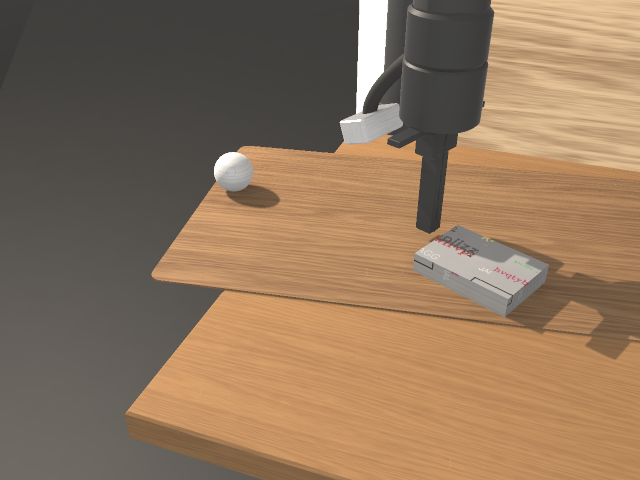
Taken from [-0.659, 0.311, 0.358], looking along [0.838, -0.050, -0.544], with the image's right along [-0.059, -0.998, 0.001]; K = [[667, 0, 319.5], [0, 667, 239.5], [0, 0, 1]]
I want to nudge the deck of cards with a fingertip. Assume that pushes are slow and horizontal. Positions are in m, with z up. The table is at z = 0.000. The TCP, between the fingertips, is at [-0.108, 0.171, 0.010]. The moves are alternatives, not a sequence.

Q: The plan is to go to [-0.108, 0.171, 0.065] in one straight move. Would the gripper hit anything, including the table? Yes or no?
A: No

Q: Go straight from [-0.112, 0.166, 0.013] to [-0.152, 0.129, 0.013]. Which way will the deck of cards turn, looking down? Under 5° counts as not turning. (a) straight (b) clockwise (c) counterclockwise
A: b

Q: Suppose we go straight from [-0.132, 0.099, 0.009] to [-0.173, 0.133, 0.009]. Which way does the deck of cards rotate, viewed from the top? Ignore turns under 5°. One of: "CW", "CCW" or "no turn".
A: no turn
